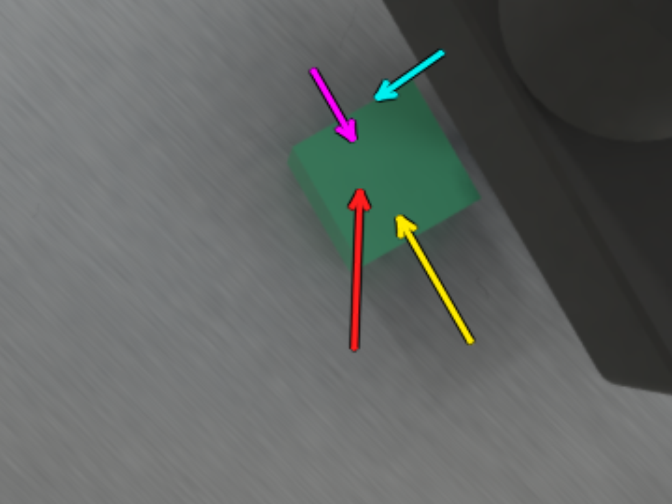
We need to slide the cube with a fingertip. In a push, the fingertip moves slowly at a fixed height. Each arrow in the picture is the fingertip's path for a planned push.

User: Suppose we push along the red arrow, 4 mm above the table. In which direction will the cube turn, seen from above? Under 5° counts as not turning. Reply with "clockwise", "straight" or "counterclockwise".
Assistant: clockwise
